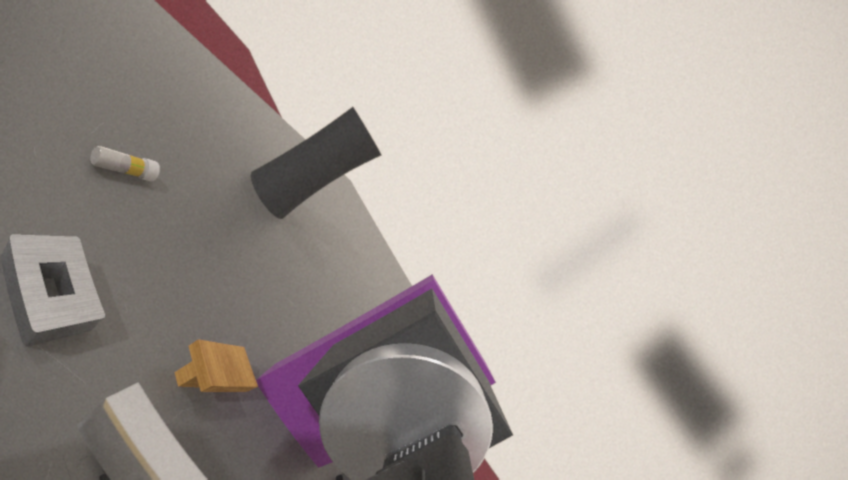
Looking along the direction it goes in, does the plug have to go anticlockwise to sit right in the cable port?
No
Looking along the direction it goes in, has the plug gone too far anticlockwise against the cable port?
Yes
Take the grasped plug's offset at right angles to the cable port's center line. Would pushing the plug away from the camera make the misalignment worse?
No
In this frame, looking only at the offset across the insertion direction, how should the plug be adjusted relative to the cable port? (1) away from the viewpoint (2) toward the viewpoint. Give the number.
1
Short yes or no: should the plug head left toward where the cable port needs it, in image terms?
No
